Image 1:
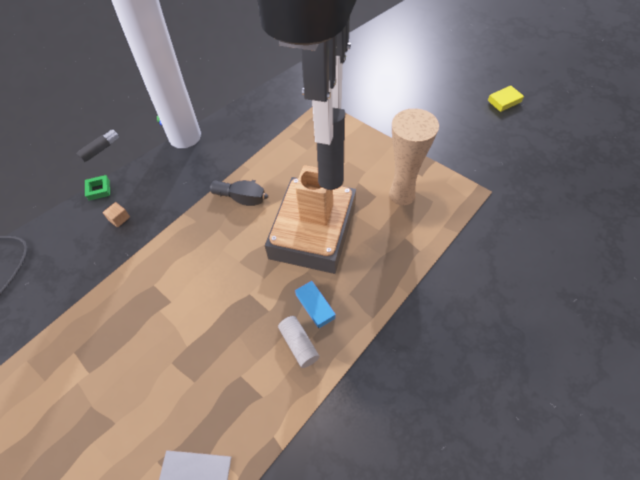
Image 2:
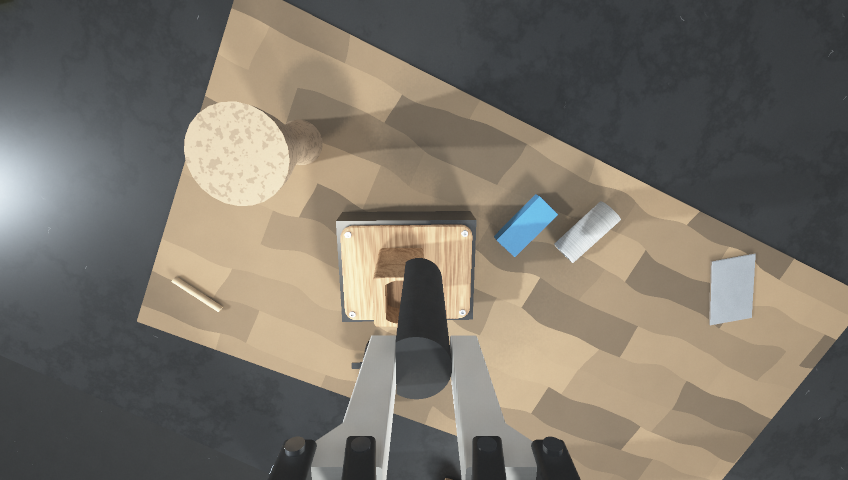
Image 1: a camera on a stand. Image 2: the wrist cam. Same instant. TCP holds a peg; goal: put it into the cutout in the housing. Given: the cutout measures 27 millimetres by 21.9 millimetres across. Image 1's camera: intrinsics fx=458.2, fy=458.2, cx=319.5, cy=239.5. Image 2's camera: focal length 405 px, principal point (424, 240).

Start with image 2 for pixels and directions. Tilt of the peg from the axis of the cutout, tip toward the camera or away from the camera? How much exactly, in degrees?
0°
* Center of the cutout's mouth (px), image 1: (314, 179)
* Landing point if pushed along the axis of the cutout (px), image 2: (418, 269)
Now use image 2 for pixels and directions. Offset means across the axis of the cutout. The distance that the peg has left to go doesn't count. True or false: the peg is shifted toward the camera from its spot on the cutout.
True
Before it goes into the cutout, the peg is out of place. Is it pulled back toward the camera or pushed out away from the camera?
Pulled back
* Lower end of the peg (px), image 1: (330, 180)
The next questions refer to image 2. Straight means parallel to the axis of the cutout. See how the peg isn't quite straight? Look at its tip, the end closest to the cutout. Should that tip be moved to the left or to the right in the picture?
Left
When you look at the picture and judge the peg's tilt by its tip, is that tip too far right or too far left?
The tip is too far right.
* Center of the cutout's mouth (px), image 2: (400, 302)
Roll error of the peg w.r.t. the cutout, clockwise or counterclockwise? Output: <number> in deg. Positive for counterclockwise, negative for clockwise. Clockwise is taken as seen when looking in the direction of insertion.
0
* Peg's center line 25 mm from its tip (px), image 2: (418, 300)
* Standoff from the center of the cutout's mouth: 15.4 mm
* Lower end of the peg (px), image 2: (419, 279)
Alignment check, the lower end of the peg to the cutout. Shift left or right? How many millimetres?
10.4 mm left
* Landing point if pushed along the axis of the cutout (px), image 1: (331, 190)
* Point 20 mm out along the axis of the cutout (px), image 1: (313, 165)
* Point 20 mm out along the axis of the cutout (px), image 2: (399, 318)
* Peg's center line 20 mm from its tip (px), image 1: (330, 165)
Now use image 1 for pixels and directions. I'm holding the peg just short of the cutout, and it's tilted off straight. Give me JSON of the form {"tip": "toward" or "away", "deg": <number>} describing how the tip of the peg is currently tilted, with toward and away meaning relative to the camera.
{"tip": "toward", "deg": 2}
